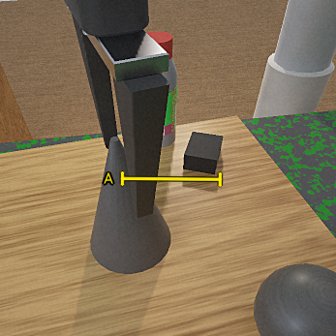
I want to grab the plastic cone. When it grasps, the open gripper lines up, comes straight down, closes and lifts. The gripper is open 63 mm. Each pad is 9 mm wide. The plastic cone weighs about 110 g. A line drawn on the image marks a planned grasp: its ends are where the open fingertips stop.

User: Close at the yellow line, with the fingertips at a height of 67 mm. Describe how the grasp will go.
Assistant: A finger hits the plastic cone on the way in.
